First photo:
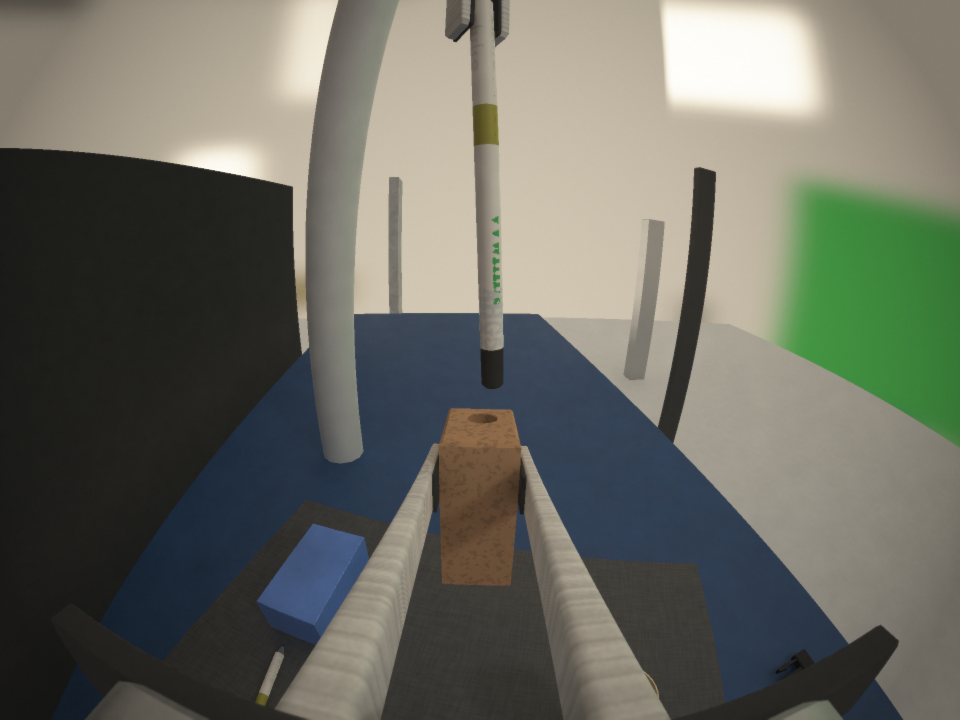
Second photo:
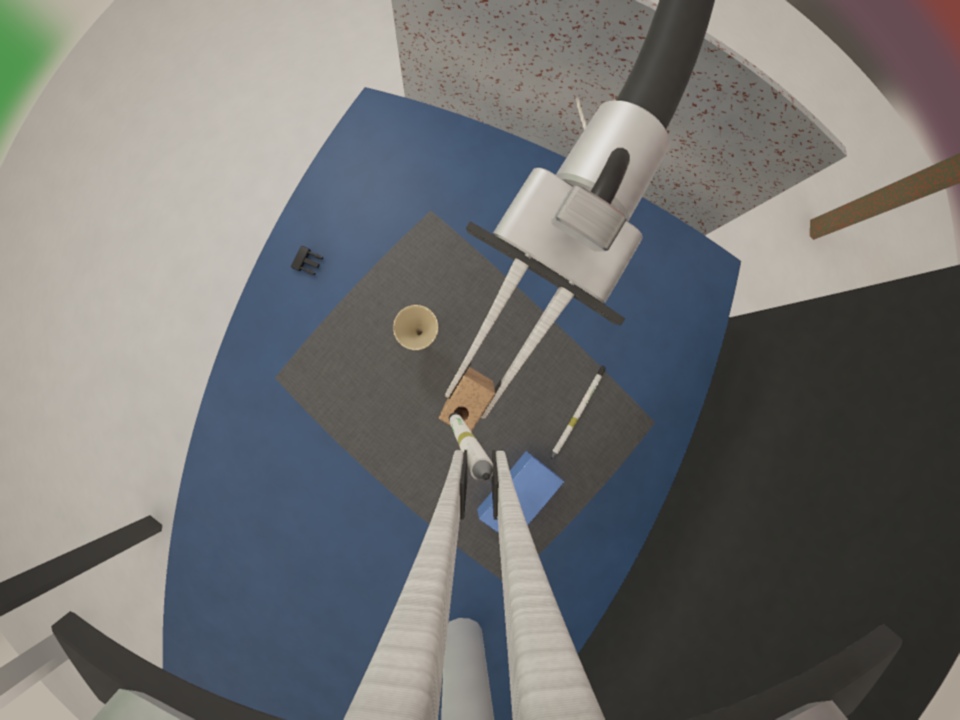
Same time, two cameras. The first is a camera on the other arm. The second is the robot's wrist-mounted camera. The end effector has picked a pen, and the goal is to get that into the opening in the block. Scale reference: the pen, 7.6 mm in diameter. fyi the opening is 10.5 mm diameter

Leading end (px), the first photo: [492, 385]
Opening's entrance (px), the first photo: [481, 417]
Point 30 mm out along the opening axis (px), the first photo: [484, 331]
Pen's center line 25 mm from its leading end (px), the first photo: [491, 314]
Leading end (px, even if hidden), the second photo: [454, 417]
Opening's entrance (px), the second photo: [461, 413]
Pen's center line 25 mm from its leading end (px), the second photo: [457, 423]
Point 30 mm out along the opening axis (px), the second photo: [458, 426]
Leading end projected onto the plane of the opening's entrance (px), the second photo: [455, 413]
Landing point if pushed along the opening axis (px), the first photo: [491, 416]

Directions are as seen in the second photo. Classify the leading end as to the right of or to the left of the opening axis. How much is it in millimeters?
4.0 mm left

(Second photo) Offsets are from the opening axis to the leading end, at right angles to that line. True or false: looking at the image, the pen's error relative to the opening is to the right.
False

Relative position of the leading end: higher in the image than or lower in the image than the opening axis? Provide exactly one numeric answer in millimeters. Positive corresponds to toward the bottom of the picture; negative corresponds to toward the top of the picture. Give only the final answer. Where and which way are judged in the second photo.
-0.1

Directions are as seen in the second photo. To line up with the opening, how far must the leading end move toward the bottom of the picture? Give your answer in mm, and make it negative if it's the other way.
+0.1

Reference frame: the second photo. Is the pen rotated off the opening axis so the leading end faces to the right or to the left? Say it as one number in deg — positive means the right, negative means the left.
-8

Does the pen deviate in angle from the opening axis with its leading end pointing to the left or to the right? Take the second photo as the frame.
Left

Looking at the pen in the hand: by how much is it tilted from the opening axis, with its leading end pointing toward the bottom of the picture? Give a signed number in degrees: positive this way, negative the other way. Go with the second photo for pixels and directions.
+7

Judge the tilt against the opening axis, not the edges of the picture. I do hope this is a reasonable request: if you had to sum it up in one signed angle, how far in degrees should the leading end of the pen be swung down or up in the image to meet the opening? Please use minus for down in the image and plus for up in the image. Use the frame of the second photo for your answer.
+7°

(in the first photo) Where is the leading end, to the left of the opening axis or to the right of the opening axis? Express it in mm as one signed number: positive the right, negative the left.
+3.4

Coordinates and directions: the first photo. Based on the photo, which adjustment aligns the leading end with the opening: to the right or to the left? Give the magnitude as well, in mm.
3.4 mm left
